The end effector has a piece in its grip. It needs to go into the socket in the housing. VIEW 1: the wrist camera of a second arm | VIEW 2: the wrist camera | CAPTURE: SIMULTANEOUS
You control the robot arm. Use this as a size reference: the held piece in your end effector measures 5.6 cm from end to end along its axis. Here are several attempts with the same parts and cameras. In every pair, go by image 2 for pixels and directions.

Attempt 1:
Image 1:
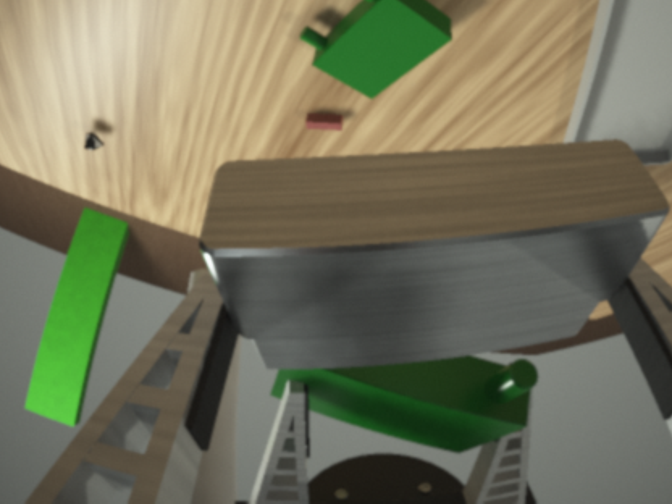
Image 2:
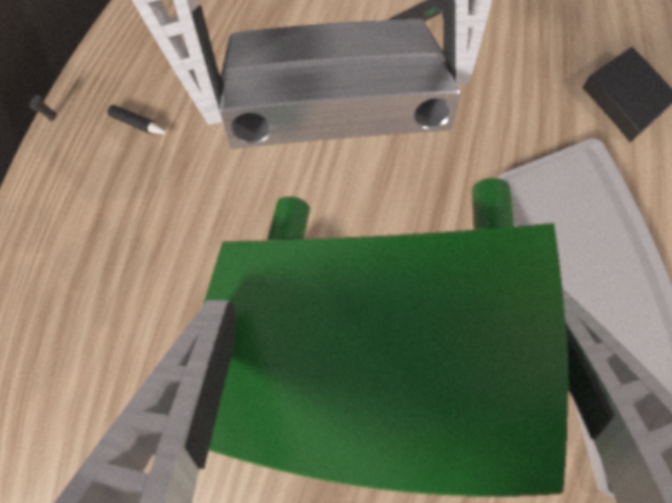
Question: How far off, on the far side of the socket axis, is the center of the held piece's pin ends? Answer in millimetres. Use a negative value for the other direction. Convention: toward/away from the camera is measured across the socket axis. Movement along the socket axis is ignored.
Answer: 6
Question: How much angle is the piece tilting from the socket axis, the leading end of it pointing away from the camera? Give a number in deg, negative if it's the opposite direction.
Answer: -2.4
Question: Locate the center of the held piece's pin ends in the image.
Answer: (386, 196)
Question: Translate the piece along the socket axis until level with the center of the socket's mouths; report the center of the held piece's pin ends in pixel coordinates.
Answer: (370, 132)
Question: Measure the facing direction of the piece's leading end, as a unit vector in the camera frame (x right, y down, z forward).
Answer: [0.15, -0.81, 0.57]

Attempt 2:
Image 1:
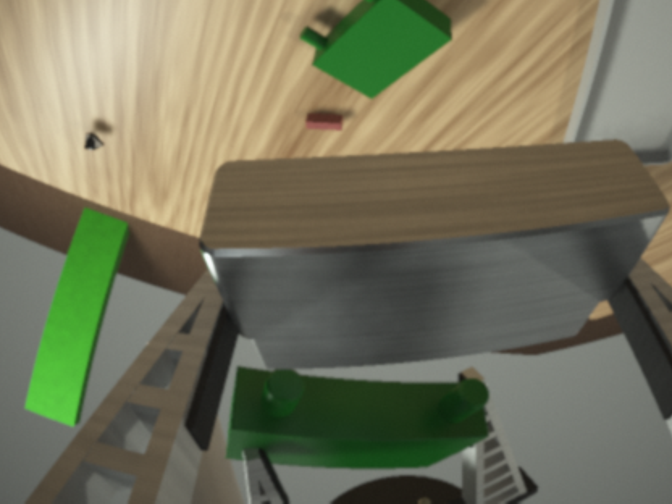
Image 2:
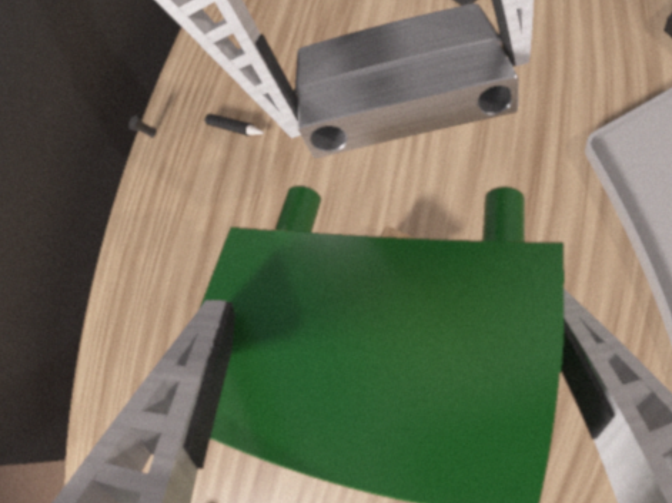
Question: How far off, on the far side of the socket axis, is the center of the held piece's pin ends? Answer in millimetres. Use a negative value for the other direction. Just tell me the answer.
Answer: -3
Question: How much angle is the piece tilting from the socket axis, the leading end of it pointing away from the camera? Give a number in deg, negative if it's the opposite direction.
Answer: -1.8
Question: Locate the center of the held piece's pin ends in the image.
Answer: (398, 194)
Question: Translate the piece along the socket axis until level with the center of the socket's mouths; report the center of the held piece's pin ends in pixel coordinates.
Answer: (385, 116)
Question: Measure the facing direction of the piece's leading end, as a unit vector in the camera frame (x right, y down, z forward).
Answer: [0.24, -0.82, 0.51]

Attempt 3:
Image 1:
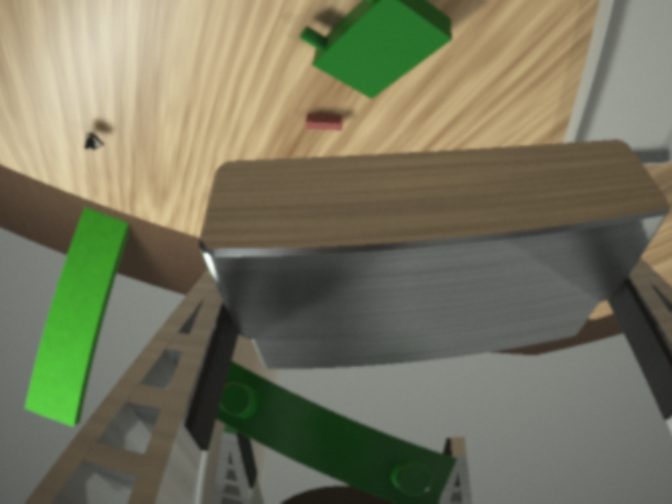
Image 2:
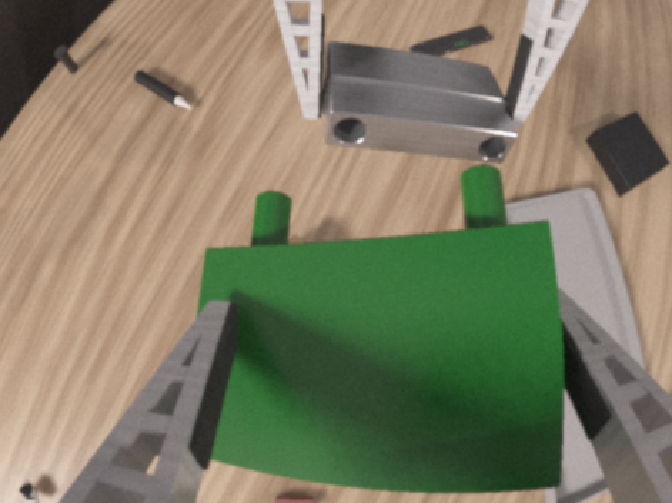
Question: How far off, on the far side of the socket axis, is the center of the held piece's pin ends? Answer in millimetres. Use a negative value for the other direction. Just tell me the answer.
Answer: -20
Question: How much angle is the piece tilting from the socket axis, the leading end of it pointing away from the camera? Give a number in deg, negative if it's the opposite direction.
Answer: -13.6
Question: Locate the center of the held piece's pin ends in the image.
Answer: (370, 185)
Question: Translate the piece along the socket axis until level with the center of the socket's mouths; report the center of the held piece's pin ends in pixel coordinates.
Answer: (362, 95)
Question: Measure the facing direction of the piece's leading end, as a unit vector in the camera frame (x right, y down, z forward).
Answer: [0.05, -0.90, 0.44]

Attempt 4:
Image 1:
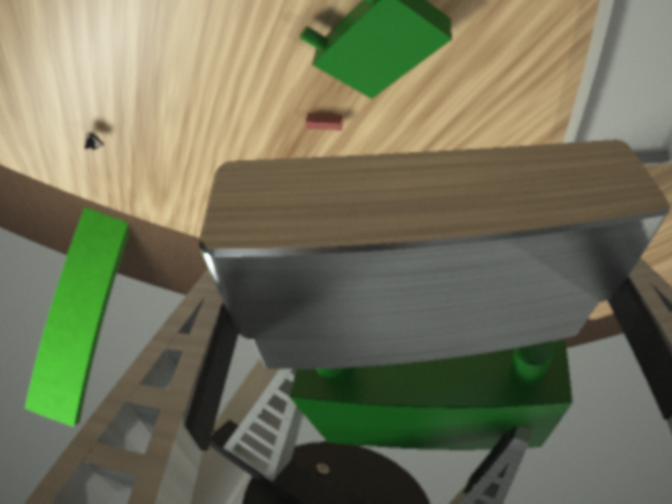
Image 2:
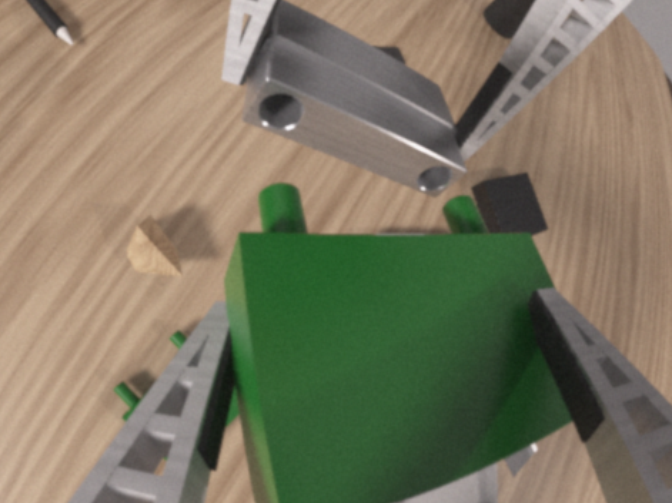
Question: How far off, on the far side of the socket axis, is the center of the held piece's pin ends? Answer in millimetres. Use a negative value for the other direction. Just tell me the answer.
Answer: 3
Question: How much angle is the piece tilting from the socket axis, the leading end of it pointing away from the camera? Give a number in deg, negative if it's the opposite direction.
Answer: -3.9
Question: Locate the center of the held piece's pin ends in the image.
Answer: (378, 199)
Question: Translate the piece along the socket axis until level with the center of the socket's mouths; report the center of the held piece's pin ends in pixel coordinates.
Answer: (371, 156)
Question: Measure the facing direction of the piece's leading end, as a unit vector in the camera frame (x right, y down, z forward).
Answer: [-0.20, -0.78, 0.60]

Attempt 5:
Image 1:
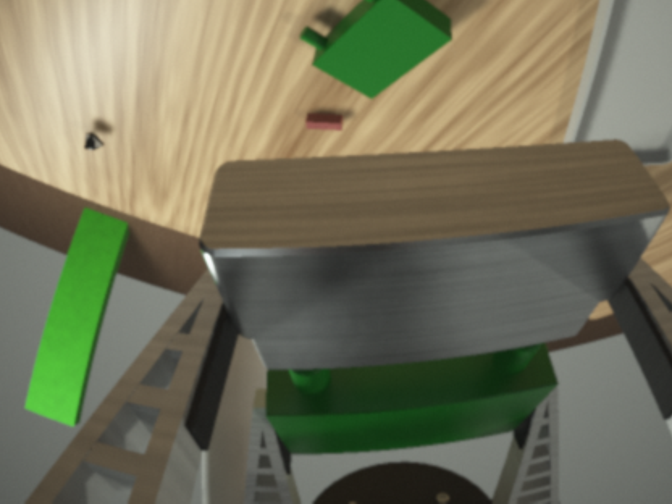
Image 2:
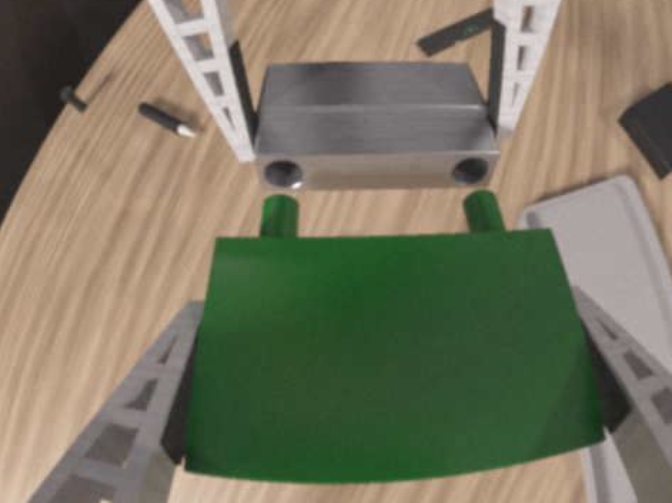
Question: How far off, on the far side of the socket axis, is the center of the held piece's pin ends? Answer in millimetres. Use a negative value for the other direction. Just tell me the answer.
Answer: 0
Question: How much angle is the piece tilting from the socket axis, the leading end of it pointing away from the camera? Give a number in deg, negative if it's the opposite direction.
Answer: 0.0
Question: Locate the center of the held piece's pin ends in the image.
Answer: (382, 201)
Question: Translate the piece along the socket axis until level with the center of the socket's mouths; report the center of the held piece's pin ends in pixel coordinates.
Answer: (379, 173)
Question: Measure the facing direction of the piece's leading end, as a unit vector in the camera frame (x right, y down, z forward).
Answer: [0.00, -0.76, 0.65]
